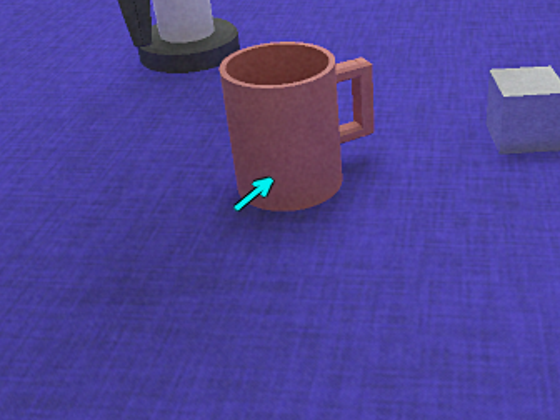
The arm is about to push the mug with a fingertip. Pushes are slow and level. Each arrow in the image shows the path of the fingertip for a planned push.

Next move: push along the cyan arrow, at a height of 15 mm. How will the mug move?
It slides along with almost no turn.
